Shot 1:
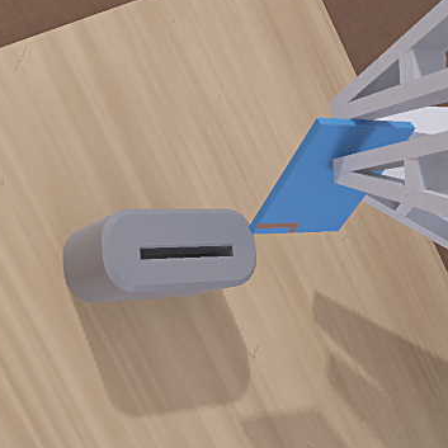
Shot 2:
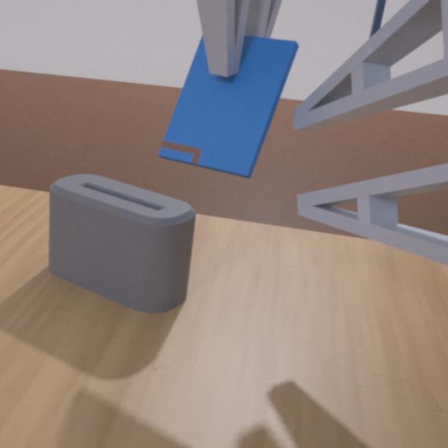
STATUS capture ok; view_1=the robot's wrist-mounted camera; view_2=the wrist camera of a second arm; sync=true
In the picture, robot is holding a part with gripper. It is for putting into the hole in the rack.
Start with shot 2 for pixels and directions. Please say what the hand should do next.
Swing the part's back end 15° left and 27° towards the camera, pivoting on its leading end. Move the part 18.8 mm left and 9.5 mm away from the camera. Then push it straight in.
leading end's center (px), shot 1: (294, 229)
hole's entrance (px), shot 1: (189, 251)
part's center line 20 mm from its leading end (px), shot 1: (338, 166)
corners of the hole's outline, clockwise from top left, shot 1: (141, 247), (233, 245), (234, 255), (142, 259)
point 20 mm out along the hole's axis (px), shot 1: (239, 236)
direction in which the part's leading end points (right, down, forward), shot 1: [-0.32, 0.62, 0.71]
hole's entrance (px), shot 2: (121, 195)
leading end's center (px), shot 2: (202, 166)
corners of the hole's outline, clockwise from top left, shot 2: (81, 185), (87, 183), (163, 207), (157, 209)
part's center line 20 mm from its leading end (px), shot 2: (232, 86)
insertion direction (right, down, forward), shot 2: [-0.07, 0.90, 0.42]
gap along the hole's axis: 11.9 mm
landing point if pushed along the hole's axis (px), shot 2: (196, 215)
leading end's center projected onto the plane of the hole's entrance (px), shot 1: (263, 238)

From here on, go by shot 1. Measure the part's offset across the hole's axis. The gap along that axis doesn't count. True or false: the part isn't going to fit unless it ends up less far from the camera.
True
